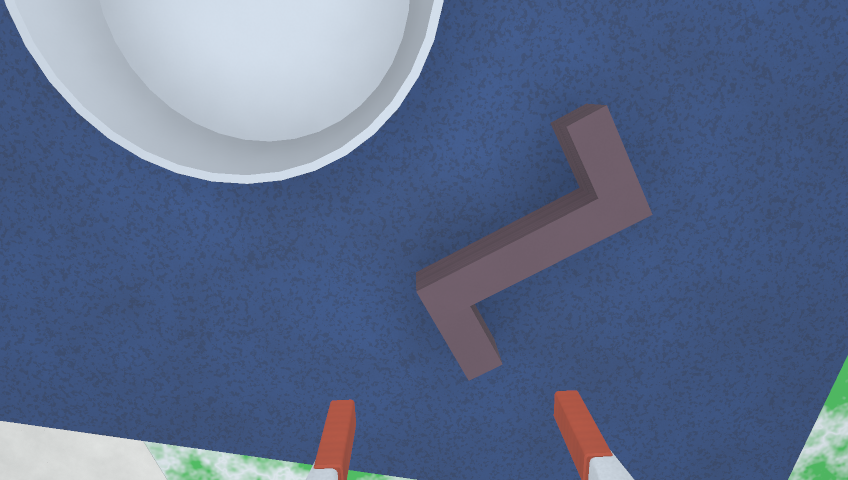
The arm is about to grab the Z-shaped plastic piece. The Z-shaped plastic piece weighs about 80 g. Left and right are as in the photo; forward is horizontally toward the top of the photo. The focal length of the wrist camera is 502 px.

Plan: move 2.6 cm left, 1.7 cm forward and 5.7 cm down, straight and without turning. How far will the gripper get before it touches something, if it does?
All the way

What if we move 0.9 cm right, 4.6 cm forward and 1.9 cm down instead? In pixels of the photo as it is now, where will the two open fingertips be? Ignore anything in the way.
[382, 257] and [574, 250]
